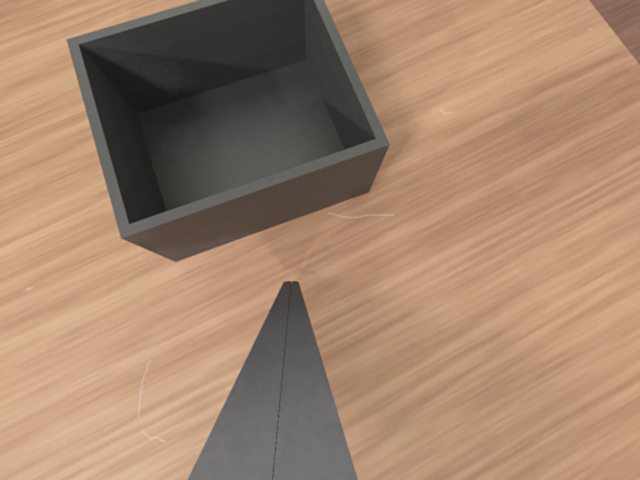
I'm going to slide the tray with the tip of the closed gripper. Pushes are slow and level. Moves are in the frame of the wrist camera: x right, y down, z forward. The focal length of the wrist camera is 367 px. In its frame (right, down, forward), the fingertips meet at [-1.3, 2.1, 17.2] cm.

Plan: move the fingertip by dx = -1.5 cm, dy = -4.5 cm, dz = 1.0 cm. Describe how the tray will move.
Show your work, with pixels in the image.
The push goes from [291, 285] to [262, 192].
In the image, it goes mostly up.
The center of mass is at [239, 132]. Projected to the push's height, it's at [244, 144].
The push's line passes through the center of mass.
Pushing up, through the center of mass, slides it with almost no turn.
Answer: It slides along with almost no turn.
